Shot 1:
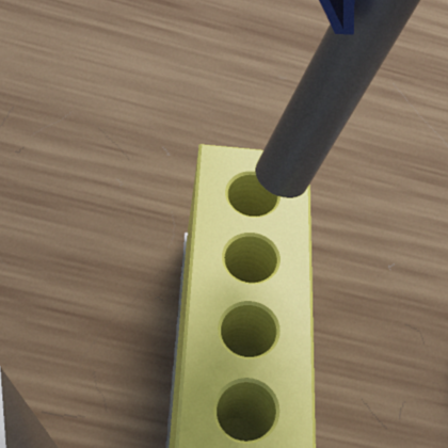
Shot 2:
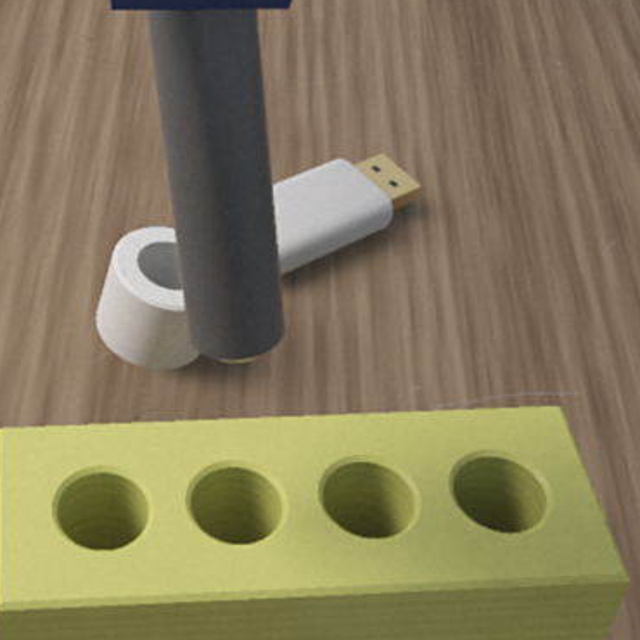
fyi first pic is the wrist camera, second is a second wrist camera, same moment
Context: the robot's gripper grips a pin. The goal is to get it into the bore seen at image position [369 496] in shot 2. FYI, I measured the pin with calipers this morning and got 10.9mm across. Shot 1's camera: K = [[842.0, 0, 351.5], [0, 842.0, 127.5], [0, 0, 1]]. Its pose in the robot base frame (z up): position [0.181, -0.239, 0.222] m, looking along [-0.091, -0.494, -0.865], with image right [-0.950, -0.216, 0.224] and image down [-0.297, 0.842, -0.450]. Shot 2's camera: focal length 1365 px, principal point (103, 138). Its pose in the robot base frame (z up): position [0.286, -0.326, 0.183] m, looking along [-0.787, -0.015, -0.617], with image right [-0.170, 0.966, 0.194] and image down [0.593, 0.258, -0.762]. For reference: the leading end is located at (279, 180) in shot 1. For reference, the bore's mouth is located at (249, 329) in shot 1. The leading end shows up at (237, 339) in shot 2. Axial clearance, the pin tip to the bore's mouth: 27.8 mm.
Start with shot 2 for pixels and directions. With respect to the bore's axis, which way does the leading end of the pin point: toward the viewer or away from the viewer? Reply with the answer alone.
toward
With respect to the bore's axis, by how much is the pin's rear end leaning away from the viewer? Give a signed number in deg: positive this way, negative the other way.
9.7
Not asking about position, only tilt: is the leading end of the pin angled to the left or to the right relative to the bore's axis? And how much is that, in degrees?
10.4 degrees right
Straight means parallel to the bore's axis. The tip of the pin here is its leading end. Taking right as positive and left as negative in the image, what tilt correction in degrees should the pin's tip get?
-10.4°
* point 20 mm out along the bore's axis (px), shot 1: (262, 283)
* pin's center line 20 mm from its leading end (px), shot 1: (319, 109)
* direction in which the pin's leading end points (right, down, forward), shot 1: [-0.41, 0.67, 0.62]
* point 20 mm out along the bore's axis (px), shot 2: (391, 391)
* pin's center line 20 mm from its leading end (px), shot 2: (220, 185)
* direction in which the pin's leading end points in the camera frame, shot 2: [0.13, 0.88, 0.46]
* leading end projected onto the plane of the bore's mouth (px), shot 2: (222, 490)
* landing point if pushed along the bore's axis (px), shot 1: (259, 252)
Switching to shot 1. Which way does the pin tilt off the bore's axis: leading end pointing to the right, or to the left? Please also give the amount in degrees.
10.1 degrees left
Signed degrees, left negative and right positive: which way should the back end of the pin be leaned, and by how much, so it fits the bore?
-10.1°
